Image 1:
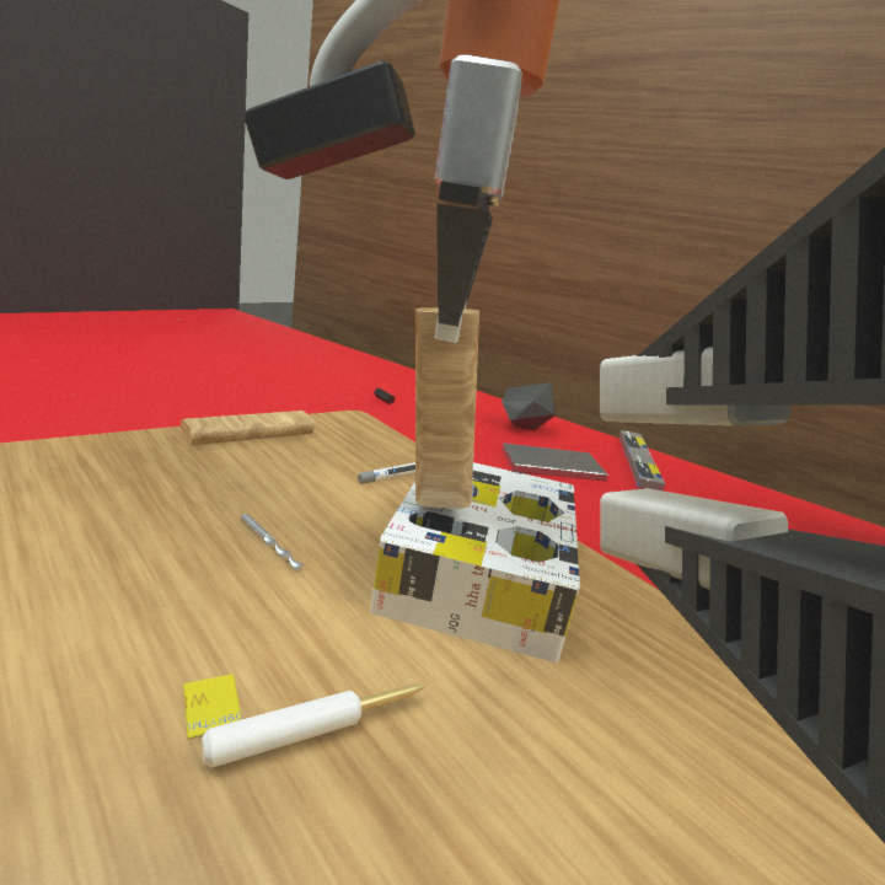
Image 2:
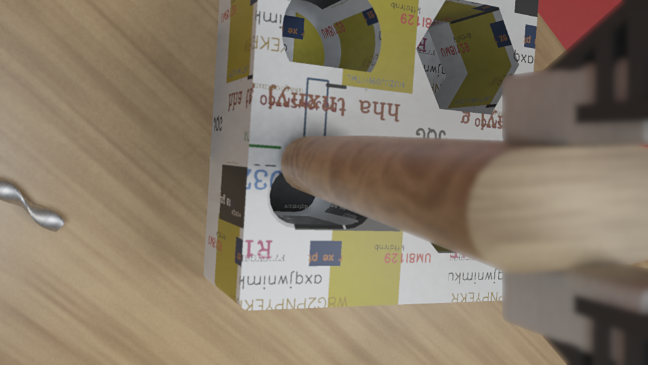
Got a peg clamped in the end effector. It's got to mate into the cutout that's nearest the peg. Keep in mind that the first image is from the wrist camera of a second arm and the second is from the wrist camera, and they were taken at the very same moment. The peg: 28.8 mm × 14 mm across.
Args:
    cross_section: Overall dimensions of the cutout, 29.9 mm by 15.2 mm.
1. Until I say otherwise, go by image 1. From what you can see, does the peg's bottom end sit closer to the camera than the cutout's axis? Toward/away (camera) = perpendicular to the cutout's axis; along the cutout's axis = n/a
No
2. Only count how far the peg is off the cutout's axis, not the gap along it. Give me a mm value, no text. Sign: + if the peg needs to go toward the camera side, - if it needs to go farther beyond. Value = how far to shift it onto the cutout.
9
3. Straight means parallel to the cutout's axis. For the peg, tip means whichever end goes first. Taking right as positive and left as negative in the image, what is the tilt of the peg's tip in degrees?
8°
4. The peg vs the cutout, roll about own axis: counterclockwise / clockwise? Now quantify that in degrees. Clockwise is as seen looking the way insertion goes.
5 degrees counterclockwise
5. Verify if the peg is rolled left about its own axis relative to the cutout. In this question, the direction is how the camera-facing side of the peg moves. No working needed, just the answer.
No
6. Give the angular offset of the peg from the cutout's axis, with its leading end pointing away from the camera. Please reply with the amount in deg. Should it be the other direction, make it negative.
1
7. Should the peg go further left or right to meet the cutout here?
left
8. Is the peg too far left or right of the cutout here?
right
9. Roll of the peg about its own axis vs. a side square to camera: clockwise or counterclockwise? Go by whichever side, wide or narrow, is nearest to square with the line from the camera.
Clockwise
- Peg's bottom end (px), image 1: (443,501)
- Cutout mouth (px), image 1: (438,521)
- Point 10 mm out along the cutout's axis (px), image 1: (441,504)
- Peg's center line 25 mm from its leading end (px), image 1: (444,455)
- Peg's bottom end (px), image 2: (335,163)
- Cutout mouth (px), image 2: (323,197)
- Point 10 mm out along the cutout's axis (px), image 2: (338,200)
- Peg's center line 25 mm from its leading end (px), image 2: (368,169)
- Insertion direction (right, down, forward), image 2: [-0.41, -0.06, 0.91]
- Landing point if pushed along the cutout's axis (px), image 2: (324,162)
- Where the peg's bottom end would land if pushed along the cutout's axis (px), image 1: (441,513)
